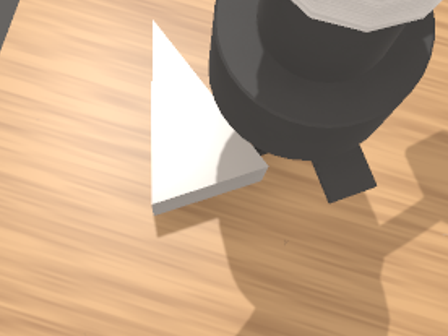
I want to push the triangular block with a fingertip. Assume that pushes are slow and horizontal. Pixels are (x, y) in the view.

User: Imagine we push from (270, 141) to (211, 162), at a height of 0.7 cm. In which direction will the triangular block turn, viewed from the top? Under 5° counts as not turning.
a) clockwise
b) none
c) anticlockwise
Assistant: a
